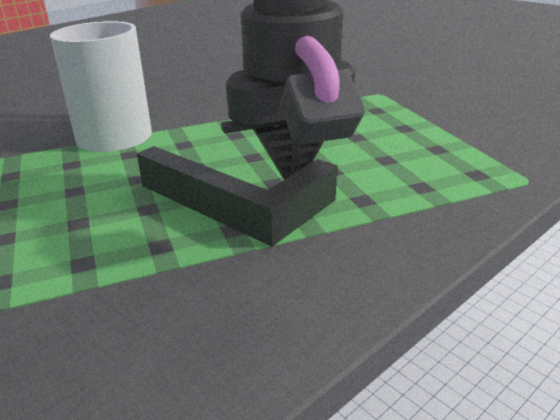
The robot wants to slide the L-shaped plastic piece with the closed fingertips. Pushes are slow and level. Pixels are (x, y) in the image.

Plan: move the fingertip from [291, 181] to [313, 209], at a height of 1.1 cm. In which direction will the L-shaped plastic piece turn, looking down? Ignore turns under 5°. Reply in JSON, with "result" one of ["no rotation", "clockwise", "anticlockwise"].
{"result": "clockwise"}
